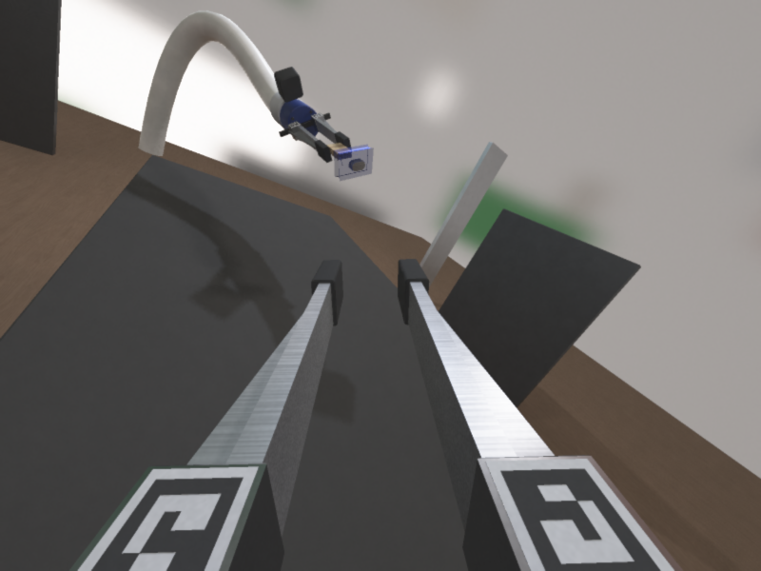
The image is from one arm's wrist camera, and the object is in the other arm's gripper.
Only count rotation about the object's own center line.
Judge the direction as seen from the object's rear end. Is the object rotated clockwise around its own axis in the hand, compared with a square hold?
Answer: no
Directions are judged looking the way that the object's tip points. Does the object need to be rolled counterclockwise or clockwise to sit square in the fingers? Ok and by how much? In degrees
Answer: 13° clockwise
